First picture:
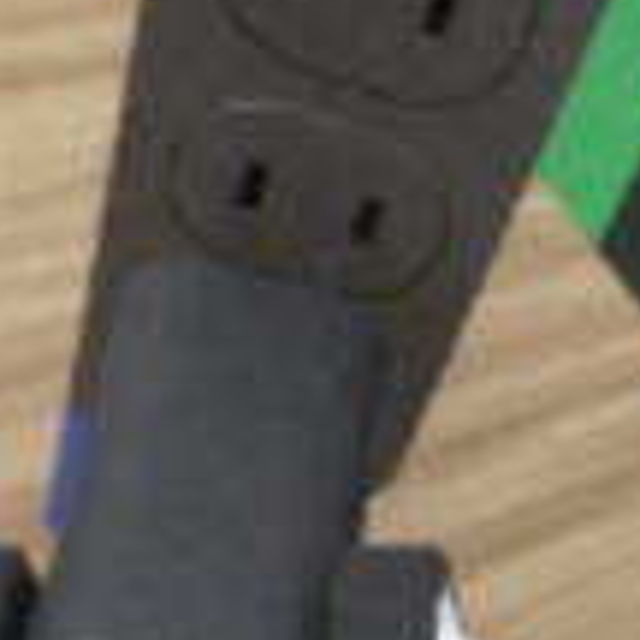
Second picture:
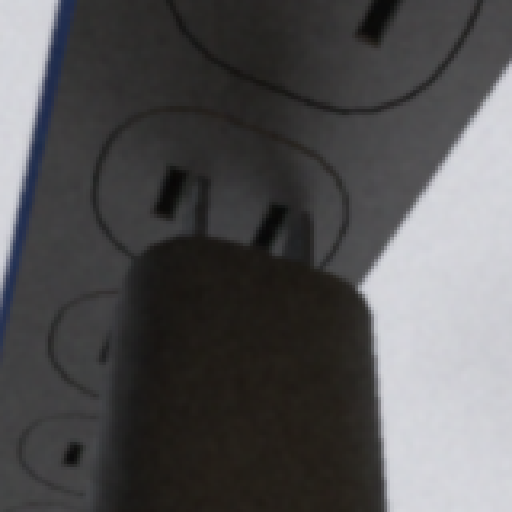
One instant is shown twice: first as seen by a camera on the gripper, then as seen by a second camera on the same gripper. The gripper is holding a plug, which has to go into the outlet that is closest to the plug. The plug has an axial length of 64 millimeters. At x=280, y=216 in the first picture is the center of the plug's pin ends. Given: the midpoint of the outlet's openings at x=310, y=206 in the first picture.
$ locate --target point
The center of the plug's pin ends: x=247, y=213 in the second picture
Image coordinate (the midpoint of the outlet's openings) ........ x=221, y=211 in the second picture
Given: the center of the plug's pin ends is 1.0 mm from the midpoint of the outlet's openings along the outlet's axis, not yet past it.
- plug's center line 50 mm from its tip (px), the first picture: x=203, y=596
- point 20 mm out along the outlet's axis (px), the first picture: x=285, y=337
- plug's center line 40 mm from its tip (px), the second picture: x=238, y=486
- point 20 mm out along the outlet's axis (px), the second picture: x=212, y=335
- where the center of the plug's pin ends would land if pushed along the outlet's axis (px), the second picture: x=247, y=208
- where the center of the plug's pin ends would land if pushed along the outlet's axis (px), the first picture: x=282, y=210

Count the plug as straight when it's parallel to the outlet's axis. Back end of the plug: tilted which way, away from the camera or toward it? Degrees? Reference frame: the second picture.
Toward the camera, 2°

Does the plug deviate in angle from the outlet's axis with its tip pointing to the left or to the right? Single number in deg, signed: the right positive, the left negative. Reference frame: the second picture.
0

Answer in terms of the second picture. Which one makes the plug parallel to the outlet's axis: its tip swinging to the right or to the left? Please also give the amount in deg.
0°

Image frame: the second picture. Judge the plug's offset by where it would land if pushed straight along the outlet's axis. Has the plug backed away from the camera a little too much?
No

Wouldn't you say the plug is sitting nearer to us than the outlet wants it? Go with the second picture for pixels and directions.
Yes

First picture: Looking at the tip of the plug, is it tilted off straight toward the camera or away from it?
Toward

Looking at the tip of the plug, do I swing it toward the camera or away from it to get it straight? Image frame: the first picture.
Away

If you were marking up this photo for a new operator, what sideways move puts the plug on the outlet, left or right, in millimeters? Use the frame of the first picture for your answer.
Right, 2.9 mm

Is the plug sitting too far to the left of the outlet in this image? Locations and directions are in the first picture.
Yes
